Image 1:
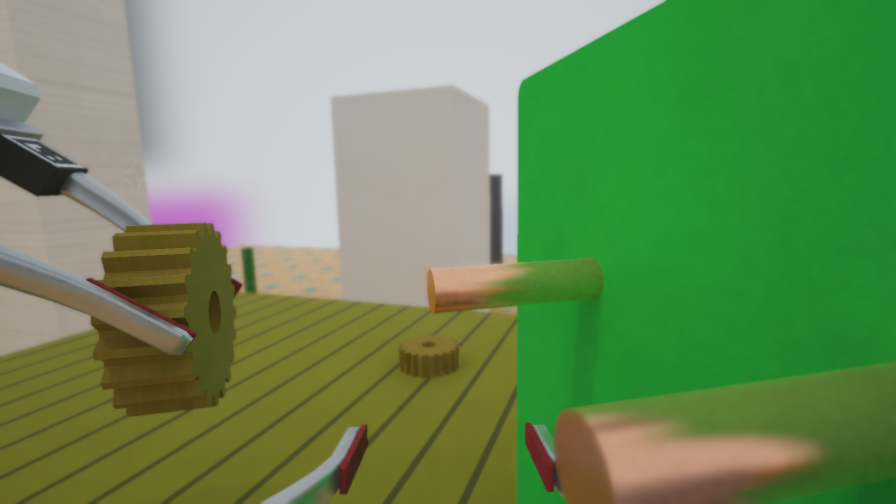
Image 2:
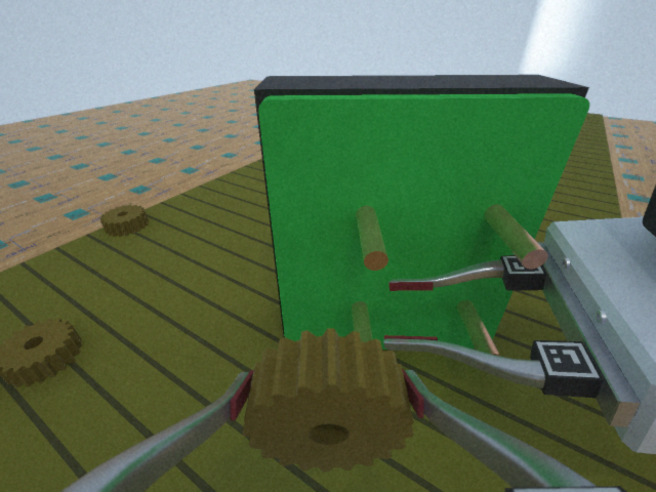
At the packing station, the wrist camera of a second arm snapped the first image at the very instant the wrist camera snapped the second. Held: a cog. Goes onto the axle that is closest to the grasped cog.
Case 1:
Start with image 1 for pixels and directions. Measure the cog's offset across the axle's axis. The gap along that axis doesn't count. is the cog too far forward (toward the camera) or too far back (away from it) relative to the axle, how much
too far back, 23.0 mm

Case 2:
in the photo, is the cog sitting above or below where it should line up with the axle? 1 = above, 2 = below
2
